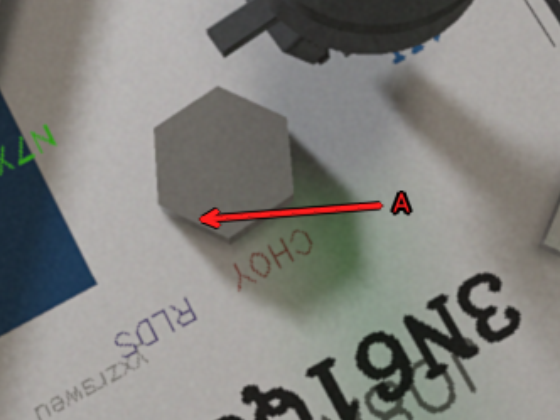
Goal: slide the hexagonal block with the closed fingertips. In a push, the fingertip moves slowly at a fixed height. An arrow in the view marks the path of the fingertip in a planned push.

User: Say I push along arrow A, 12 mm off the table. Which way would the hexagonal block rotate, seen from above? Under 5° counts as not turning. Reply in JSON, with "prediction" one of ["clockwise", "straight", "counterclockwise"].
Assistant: {"prediction": "clockwise"}
